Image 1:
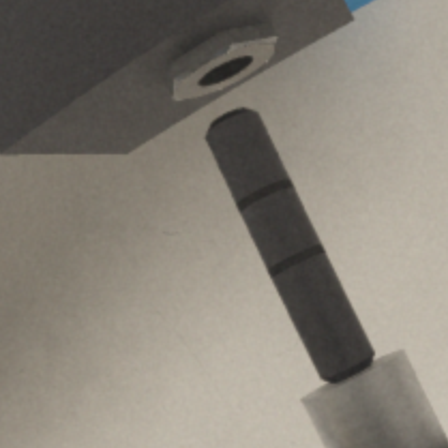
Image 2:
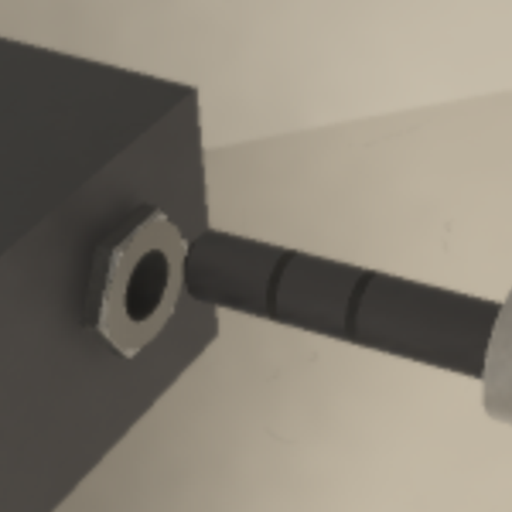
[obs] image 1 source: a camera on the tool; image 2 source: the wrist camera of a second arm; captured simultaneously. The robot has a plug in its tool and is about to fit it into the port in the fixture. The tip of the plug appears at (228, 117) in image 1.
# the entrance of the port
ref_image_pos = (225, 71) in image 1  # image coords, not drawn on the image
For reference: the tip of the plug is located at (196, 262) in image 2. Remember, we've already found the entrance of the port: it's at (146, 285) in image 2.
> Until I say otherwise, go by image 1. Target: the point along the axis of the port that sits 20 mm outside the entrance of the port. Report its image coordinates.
(302, 228)
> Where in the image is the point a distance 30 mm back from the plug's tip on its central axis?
(352, 374)
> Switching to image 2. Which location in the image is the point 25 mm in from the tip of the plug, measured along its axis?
(456, 332)
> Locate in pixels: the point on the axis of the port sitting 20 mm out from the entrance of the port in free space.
(338, 350)
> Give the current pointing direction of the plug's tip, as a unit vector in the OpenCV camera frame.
[-0.87, -0.24, 0.43]
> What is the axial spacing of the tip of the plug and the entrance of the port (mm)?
6.2 mm
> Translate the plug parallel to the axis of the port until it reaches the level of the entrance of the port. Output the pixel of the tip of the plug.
(138, 243)
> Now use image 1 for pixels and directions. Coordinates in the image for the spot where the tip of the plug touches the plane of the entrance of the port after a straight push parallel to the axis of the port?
(204, 68)
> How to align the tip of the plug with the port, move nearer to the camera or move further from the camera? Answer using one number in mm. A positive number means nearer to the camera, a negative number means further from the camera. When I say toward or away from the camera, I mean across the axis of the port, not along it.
-4.7
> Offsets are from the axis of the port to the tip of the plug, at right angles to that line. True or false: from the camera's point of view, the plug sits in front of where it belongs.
True
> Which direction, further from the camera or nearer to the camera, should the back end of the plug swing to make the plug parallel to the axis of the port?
Further
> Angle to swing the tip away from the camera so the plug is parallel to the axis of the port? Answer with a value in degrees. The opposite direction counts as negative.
-3
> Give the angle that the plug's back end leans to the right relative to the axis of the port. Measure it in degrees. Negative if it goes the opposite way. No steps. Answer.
-1
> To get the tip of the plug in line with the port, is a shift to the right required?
Yes
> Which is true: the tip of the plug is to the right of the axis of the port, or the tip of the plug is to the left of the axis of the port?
Left
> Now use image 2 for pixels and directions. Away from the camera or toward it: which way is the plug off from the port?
toward
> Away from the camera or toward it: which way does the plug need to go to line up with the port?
away
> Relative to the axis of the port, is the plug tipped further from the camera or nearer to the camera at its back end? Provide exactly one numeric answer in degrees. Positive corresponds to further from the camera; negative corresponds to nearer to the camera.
-2
